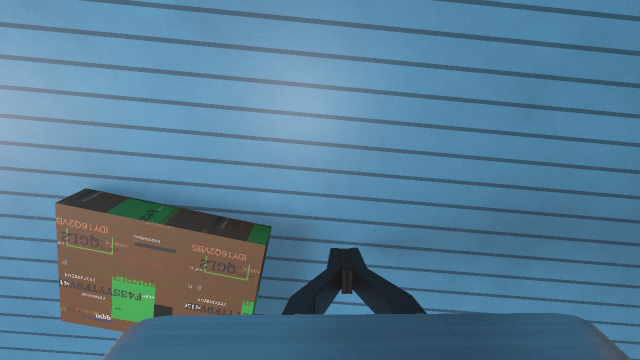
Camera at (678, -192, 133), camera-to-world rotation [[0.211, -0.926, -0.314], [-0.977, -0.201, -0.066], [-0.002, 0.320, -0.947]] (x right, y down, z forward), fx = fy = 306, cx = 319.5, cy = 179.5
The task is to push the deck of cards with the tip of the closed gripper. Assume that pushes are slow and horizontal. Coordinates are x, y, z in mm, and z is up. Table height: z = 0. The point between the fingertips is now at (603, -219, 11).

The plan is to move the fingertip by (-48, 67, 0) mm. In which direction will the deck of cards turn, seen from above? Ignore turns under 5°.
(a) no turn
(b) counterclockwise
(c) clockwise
c
